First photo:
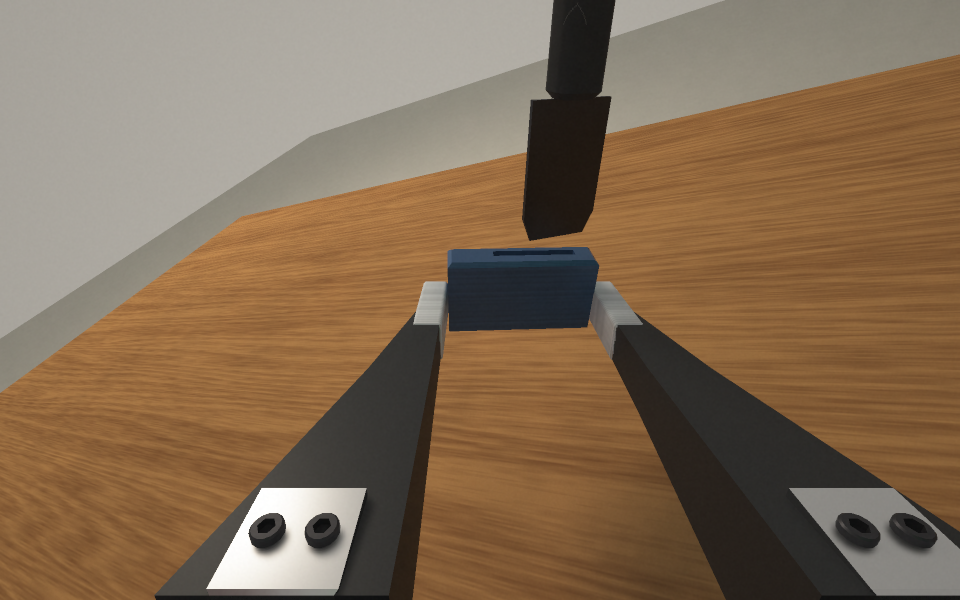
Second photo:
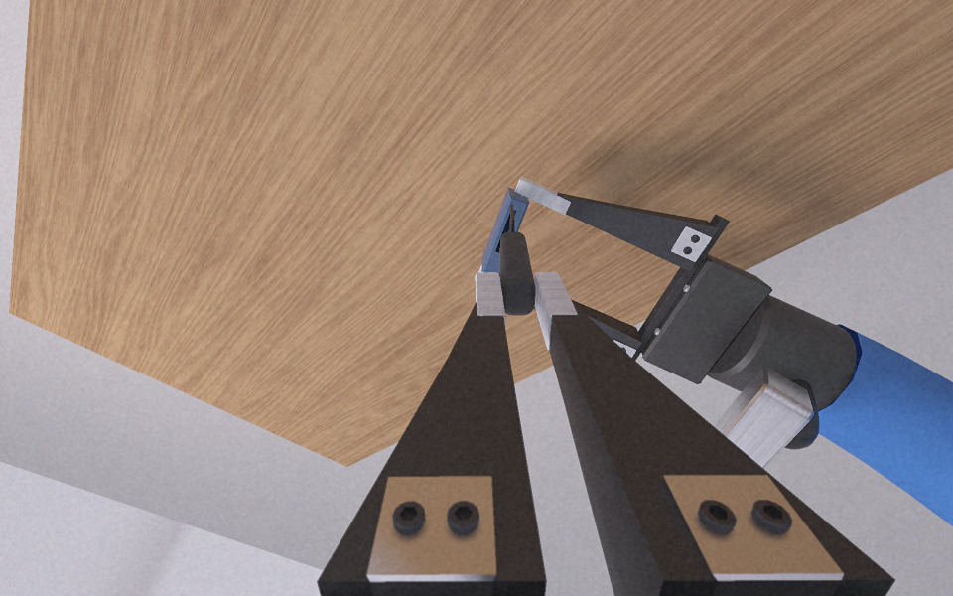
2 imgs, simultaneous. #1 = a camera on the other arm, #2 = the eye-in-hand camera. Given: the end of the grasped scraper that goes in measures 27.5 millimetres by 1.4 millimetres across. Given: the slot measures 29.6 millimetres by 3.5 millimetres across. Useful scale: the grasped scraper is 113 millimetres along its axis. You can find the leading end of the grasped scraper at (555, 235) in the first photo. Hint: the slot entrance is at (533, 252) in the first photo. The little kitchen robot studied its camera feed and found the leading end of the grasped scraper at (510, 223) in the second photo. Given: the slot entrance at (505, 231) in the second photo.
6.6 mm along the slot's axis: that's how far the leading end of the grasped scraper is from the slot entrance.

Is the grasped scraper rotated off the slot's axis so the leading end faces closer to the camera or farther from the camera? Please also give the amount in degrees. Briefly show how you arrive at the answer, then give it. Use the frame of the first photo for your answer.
Leading end at (555, 235)
50 mm back along its center line: (574, 78)
If it were straight, that would be at (575, 79)
The difference has a component of 0.7 px farther from the camera
At about 0.46 px/mm, that's 0.7 / 0.46 = 1.5 mm
Its rear end leans asin(1.5 / 50) = 2° that way, so its leading end points closer to the camera
=> 2° closer
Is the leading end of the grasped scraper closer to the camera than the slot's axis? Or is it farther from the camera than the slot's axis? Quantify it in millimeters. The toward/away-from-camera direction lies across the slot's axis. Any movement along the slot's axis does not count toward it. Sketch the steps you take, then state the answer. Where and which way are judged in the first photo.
The first photo: leading end at (555, 235), slot at (533, 252)
The second photo: leading end at (510, 223), slot at (505, 231)
Let g be the gap along the axis, d the offset away from the first photo's camera, and s the offset to the right in the first photo
s ≈ 7.1 mm
In the first photo it looks 6.5 mm out along the axis: 0.89 g + 0.46 d - 0.01 s = 6.5
In the second photo it looks -4.2 mm out along the axis: 0.28 g - 0.65 d - 0.71 s = -4.2
Solving: g = 6.6 mm, d = 1.5 mm
=> 1.5 mm farther
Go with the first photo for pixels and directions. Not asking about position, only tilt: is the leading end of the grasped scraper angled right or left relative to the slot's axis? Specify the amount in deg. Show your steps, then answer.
Leading end at (555, 235)
50 mm back along its center line: (574, 78)
If it were straight, that would be at (575, 79)
The difference has a component of 0.8 px left
At about 3.49 px/mm, that's 0.8 / 3.49 = 0.2 mm
Its rear end leans asin(0.2 / 50) = 0° that way
=> 0°
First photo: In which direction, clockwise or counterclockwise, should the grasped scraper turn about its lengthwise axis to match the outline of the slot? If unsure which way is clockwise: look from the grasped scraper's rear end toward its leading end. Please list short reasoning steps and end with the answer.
Across its leading end, its midline runs from (529, 240) to (580, 231)
Matched to the slot, that would run from (526, 236) to (584, 235)
So it's rolled about 19° counterclockwise
=> clockwise
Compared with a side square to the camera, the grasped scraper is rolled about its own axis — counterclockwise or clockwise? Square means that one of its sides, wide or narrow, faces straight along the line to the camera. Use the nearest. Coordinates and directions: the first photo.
counterclockwise
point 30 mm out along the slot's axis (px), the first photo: (541, 170)
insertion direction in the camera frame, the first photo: [-0.01, 0.83, 0.55]
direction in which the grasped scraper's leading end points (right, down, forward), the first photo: [-0.01, 0.85, 0.53]
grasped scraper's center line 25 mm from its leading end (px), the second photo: (511, 234)
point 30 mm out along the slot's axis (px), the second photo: (508, 246)
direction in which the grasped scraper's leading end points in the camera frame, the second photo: [0.06, -0.40, 0.92]
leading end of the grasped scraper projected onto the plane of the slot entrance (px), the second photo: (510, 221)
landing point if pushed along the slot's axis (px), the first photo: (553, 252)
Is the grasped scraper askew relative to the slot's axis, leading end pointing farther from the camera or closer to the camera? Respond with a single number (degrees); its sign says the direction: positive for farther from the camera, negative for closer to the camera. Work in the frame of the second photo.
1
